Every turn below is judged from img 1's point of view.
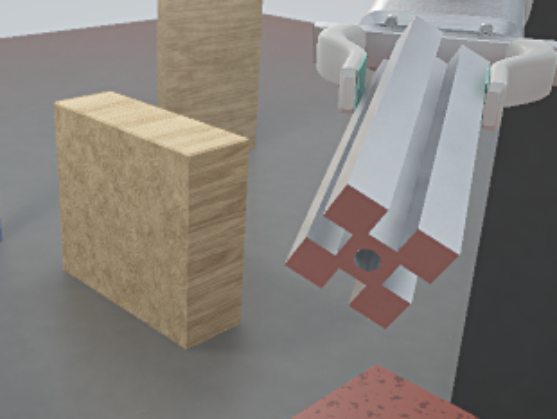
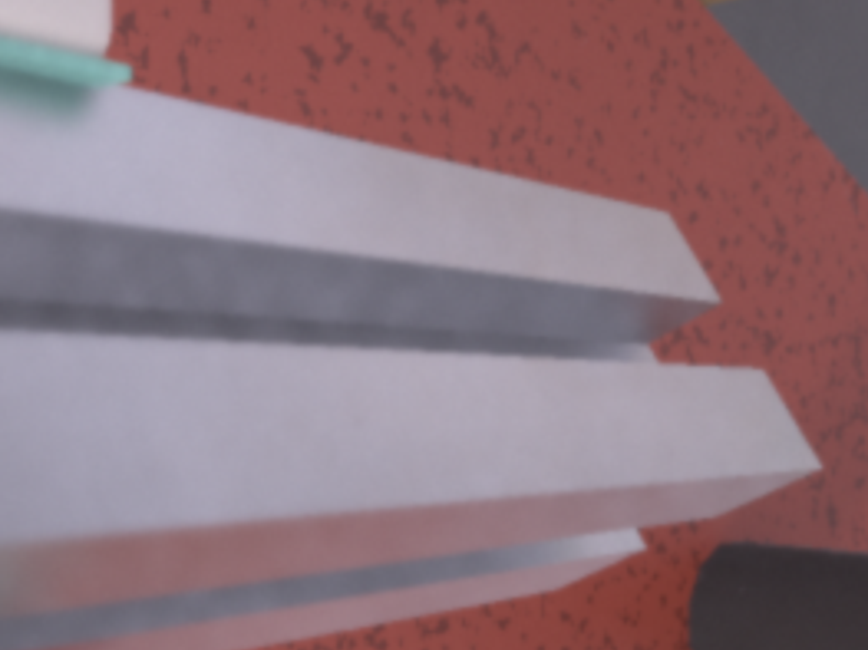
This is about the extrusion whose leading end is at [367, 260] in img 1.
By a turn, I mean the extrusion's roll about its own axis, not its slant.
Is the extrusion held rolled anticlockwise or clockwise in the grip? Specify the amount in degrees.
29° clockwise
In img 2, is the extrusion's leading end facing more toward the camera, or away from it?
Away
